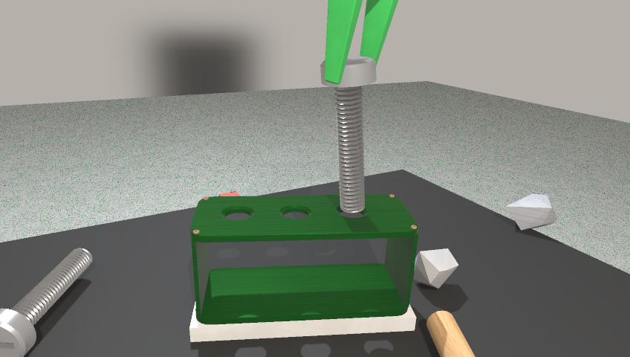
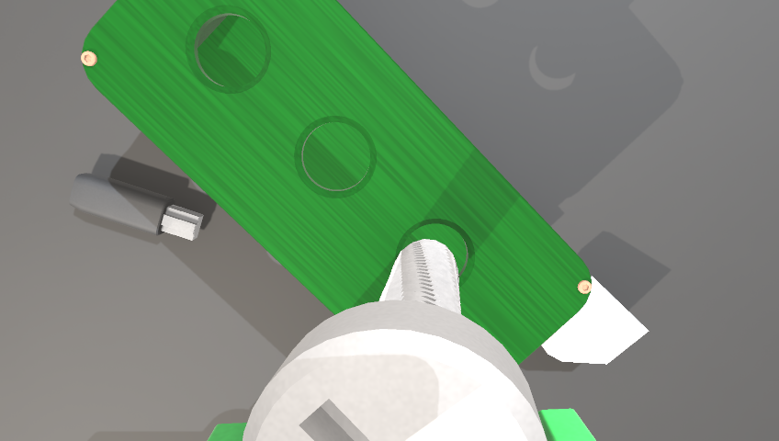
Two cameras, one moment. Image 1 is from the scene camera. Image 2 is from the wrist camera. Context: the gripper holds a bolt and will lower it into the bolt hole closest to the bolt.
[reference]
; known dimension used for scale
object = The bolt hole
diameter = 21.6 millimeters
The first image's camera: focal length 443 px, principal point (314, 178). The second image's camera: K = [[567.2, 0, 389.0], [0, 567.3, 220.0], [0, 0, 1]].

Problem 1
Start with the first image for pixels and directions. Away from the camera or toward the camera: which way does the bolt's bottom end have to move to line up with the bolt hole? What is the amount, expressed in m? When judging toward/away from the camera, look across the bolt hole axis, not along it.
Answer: Away, 0.0041 m
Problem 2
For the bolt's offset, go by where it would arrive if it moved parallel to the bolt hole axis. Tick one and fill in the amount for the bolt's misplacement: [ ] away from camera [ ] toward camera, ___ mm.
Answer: Toward camera, 4.1 mm
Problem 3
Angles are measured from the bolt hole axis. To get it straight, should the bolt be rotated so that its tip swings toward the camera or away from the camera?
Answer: Toward the camera
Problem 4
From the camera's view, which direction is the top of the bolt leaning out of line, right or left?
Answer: Left
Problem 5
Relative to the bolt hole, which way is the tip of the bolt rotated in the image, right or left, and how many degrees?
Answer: Right, 5 degrees
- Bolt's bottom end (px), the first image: (352, 207)
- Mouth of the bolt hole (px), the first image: (351, 210)
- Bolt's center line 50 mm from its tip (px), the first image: (350, 147)
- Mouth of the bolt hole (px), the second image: (435, 257)
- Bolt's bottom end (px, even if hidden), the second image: (426, 269)
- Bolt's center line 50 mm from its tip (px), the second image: (418, 319)
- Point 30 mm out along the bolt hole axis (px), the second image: (445, 285)
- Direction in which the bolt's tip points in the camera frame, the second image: [0.10, -0.14, 0.98]
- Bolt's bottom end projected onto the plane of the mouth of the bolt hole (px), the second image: (425, 265)
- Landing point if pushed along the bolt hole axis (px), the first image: (352, 213)
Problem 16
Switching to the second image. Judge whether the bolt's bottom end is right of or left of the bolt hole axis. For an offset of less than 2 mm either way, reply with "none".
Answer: Left
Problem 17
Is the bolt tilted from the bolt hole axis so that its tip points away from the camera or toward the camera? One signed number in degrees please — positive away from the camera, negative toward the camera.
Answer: 4
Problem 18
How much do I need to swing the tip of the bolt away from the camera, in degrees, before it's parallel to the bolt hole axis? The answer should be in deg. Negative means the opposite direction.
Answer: -4
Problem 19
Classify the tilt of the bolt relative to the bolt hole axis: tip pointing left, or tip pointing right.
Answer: Right
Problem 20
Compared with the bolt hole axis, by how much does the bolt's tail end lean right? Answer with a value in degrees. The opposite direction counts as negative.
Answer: -5
